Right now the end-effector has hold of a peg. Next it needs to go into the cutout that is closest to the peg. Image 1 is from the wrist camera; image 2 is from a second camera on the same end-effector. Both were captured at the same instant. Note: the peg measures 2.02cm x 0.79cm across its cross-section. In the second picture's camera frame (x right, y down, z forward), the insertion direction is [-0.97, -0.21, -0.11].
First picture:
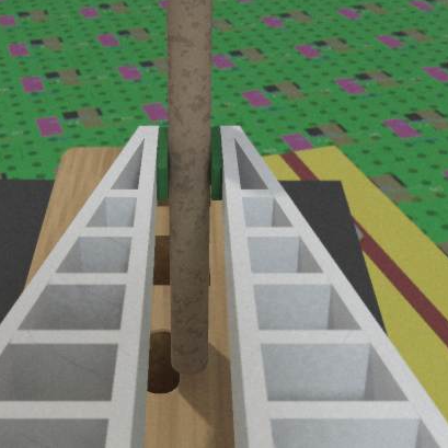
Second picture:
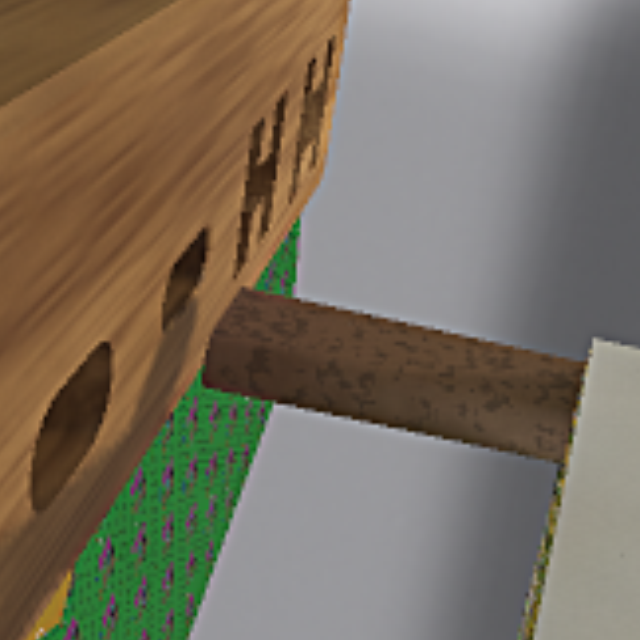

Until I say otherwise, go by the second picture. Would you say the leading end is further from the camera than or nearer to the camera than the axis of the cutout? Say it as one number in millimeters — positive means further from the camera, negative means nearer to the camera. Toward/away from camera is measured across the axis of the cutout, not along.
2.1
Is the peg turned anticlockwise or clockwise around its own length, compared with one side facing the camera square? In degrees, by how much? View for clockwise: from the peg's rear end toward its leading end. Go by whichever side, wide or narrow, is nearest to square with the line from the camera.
27° anticlockwise
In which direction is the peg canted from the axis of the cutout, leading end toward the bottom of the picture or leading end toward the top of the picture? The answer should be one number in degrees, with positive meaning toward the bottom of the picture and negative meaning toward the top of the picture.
0
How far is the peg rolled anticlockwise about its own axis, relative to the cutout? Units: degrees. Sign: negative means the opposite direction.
0
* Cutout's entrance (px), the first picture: (161, 359)
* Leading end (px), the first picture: (189, 343)
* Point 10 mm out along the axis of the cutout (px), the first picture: (160, 324)
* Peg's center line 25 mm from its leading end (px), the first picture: (189, 248)
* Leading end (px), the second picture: (224, 335)
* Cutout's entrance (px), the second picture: (187, 277)
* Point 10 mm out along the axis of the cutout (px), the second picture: (269, 295)
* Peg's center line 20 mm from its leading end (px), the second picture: (383, 370)
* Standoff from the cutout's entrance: 5.4 mm
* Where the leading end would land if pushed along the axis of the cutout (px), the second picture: (181, 326)
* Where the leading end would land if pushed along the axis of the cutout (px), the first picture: (189, 361)
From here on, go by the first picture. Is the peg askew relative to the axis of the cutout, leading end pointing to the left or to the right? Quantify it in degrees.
0°
